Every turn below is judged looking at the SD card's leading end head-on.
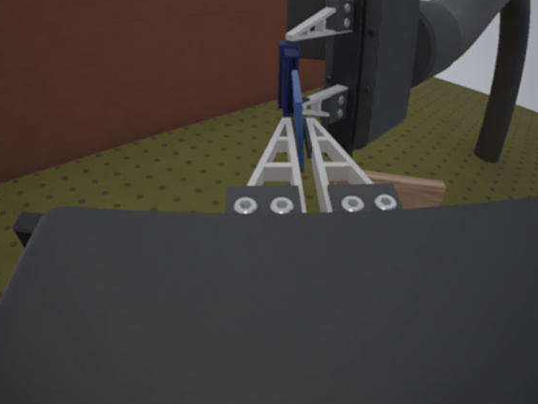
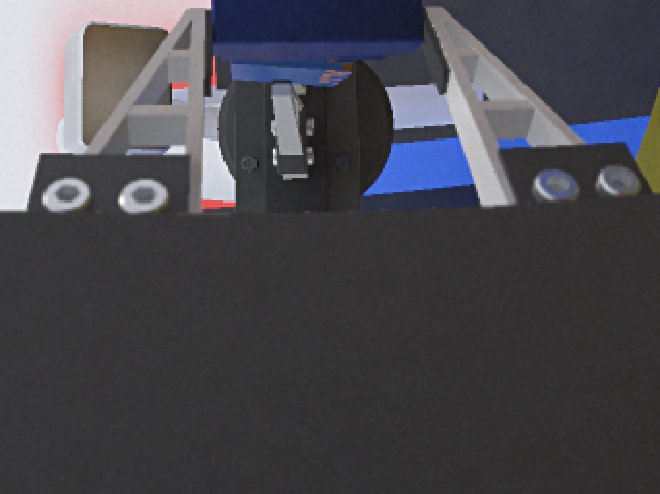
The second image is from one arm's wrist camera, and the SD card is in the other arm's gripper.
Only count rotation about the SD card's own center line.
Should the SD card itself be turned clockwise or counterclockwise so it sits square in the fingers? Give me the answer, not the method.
counterclockwise
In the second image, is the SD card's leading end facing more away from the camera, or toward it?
toward
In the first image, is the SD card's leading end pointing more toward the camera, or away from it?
away
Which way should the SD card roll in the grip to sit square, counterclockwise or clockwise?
counterclockwise
